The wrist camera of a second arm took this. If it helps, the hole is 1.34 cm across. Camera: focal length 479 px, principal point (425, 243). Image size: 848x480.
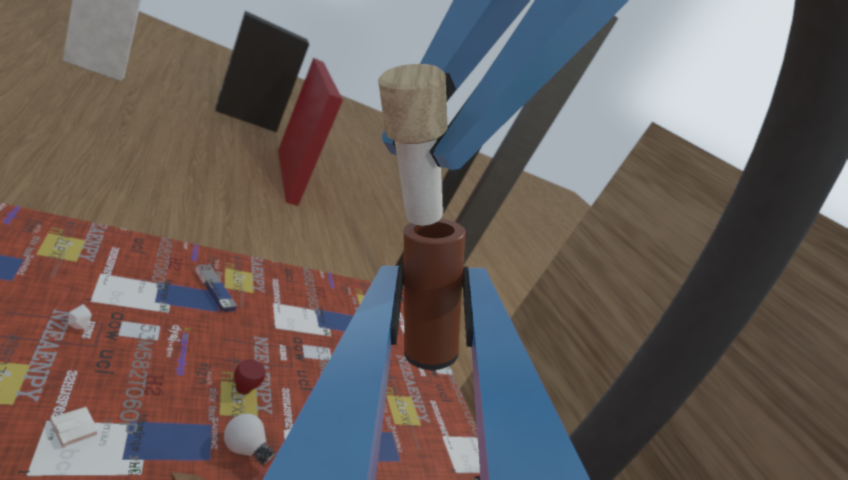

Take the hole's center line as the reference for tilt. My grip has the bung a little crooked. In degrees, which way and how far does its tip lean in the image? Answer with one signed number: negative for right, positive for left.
-5°

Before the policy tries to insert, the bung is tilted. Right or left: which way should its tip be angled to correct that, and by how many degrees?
Left, 5 degrees

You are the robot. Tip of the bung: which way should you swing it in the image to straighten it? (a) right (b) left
b

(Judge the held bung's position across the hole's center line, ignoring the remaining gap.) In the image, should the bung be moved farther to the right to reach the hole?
Yes

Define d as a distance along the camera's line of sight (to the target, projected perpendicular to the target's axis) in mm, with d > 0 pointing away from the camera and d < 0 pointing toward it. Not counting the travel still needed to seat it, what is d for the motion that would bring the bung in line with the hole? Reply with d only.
-6.0

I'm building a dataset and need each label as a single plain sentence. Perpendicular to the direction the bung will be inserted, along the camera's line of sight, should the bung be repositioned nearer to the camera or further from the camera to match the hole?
It should be repositioned nearer to the camera.

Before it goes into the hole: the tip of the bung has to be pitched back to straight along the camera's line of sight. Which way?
Toward the lens

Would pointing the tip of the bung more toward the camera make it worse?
No
